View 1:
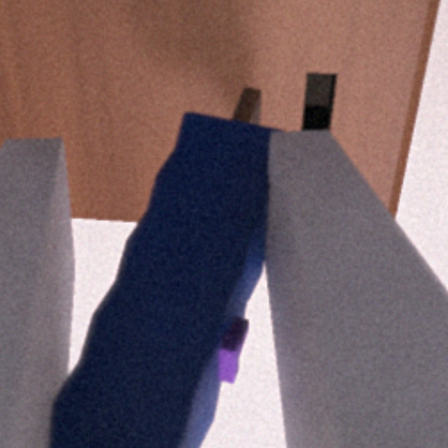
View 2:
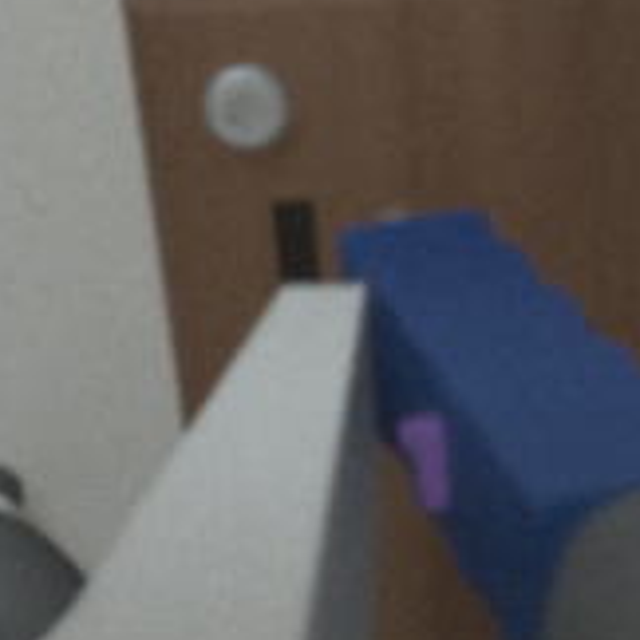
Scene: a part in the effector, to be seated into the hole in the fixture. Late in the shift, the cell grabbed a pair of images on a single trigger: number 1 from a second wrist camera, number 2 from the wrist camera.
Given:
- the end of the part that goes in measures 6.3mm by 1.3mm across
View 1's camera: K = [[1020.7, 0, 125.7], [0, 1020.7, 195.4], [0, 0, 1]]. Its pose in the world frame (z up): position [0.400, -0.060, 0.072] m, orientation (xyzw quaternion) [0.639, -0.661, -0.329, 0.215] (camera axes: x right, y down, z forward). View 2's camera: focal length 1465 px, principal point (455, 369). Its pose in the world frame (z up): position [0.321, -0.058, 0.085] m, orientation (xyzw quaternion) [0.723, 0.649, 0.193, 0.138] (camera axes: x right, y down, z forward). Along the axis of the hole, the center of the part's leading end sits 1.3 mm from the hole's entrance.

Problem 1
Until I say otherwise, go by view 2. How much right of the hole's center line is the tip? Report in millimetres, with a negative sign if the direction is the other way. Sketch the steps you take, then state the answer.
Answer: Tip at (391, 268), hole at (298, 265)
Gap along the axis ≈ 1.3 mm
Pushed straight in, it lands at (389, 258)
Its miss has a component of 91.1 px right
Scale that way ≈ 19.32 px/mm
Offset = 91.1 / 19.32 = 4.7 mm
Final answer: 4.7
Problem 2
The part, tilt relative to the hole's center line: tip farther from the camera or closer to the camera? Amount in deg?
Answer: 2° farther
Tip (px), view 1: (252, 119)
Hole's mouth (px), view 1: (317, 111)
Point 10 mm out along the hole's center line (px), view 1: (316, 209)
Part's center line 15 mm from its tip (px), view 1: (191, 273)
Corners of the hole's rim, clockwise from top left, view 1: (306, 72), (337, 73), (328, 148), (299, 146)
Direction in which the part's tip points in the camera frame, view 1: [0.33, -0.70, 0.63]
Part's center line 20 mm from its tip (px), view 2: (523, 438)
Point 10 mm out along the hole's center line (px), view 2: (299, 350)
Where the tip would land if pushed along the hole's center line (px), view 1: (253, 107)
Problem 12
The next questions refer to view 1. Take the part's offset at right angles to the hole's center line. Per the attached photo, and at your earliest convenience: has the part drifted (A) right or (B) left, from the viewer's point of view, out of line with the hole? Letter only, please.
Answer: B
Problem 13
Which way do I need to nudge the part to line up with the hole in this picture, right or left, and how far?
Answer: Right, 4.7 mm
